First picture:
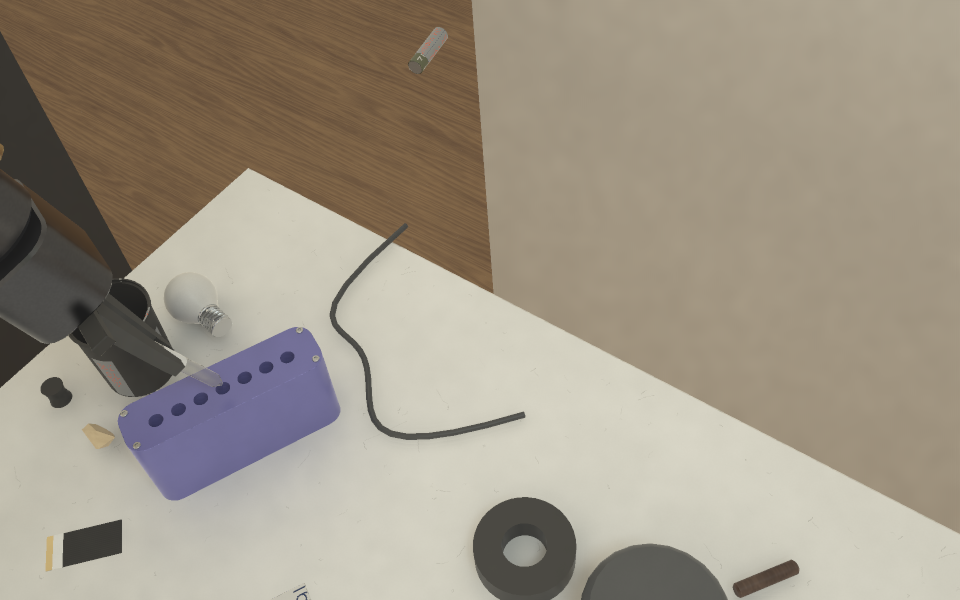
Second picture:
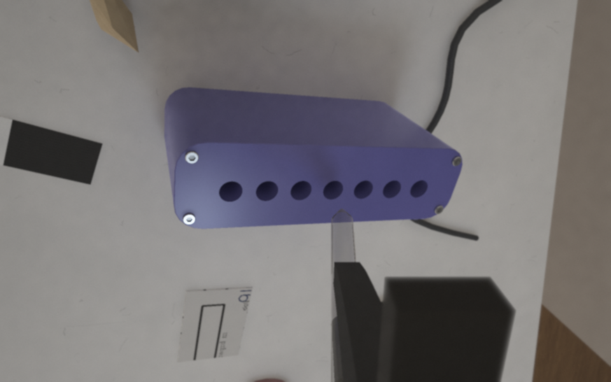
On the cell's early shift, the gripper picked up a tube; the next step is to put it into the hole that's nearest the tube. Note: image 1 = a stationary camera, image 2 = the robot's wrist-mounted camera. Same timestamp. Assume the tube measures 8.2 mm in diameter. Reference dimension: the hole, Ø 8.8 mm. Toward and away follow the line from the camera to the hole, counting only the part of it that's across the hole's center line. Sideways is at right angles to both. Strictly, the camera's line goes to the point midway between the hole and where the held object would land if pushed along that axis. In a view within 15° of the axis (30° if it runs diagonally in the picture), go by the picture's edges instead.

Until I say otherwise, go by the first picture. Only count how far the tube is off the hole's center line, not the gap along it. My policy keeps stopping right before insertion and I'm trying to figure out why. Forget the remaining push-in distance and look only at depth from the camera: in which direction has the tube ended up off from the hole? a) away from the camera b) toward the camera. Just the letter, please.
b

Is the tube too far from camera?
No

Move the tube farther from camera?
Yes

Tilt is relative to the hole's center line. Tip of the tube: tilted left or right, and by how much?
Right by 21.8°

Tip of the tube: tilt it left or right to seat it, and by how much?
Left by 21.8°

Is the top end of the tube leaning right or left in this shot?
Left.

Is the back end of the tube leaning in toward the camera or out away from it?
toward

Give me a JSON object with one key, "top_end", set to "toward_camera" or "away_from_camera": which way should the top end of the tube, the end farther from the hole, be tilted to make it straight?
{"top_end": "away_from_camera"}
